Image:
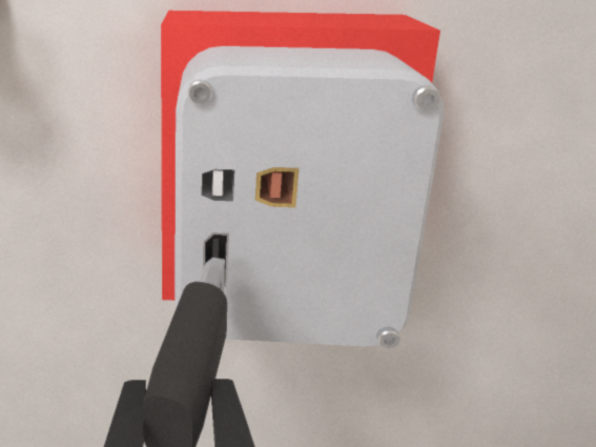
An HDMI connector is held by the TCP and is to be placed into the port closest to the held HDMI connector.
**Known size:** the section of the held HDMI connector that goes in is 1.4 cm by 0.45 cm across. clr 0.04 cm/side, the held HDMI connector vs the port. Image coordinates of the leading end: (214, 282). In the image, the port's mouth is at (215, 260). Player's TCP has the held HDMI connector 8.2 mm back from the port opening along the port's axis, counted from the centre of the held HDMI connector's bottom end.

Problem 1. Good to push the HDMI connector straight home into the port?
Not yet. Swing the HDMI connector's tail end 13.2 degrees to the right, pivoting on its leading end. Then push it straight in.
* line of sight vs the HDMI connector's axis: 42.7 degrees
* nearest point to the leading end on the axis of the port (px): (215, 283)
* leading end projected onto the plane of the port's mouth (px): (214, 259)
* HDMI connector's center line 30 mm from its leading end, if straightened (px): (215, 406)
